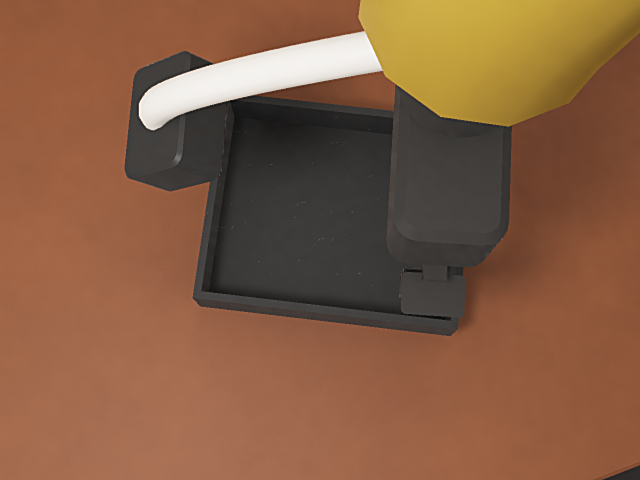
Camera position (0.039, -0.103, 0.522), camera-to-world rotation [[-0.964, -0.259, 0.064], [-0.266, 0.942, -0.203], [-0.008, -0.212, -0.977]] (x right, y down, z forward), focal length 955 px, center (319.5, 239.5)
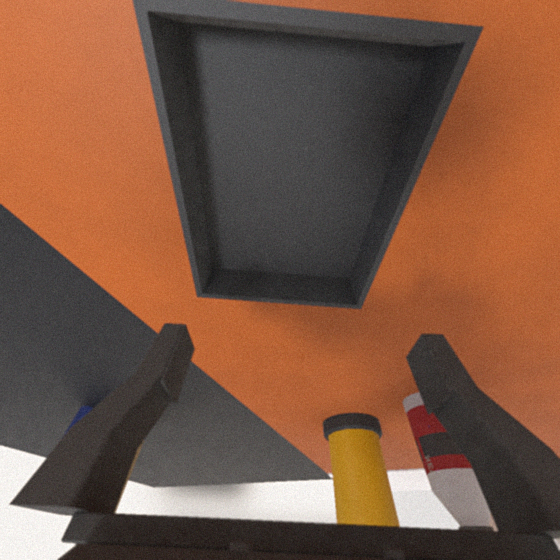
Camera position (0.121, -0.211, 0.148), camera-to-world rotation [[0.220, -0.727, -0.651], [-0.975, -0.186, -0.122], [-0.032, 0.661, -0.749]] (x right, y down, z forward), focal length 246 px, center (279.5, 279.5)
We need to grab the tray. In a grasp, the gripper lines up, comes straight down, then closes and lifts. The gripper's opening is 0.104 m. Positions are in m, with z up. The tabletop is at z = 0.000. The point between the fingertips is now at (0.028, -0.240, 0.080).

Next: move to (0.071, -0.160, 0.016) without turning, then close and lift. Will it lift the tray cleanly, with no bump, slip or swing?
Yes.

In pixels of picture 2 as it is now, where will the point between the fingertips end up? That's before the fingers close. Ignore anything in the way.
(169, 162)

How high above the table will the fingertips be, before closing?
0.016 m
